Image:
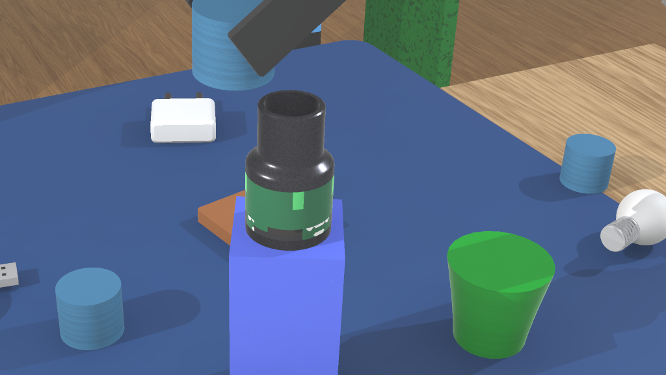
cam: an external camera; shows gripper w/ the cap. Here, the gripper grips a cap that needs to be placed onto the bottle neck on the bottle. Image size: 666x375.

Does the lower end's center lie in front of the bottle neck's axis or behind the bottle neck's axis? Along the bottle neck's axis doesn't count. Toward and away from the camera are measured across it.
behind
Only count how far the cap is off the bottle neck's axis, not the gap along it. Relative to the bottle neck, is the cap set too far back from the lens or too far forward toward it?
Too far back from the lens, 4.2 mm.
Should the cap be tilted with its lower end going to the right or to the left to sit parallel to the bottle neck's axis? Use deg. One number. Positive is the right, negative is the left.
1
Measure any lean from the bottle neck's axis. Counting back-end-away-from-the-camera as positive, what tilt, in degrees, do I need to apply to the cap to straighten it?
3 degrees
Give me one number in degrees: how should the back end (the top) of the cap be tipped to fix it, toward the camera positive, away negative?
-3°
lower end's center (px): (233, 72)
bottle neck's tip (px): (291, 103)
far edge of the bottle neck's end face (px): (291, 90)
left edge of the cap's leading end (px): (192, 70)
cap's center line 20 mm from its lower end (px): (234, 15)
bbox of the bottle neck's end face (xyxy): [259, 90, 324, 118]
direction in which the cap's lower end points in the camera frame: [-0.07, 0.83, 0.55]
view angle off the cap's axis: 63°
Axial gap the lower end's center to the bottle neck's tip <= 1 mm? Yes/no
no
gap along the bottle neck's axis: 9.1 mm
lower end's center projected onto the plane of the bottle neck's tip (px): (233, 97)
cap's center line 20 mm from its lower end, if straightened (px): (233, 14)
